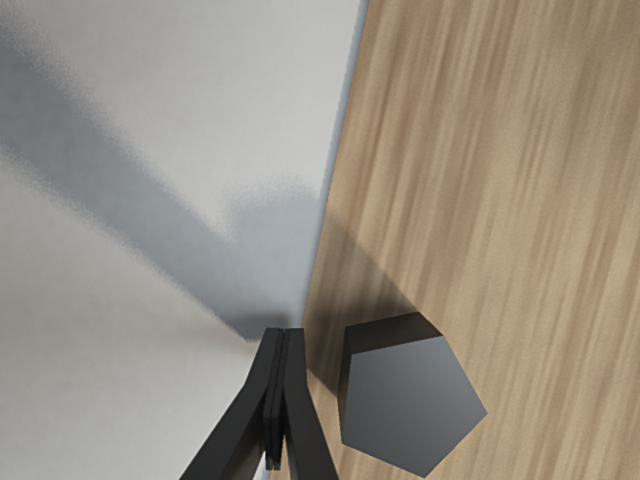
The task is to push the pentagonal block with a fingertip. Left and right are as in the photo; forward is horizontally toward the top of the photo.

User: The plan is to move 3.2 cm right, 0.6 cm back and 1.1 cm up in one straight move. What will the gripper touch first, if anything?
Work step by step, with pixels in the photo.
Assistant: Path of the gripper's tip: [285, 350] to [382, 384]
Height above the table: 0.6 cm to 1.8 cm
After 1.2 cm, a finger hits the pentagonal block at [344, 425].
Answer: The pentagonal block
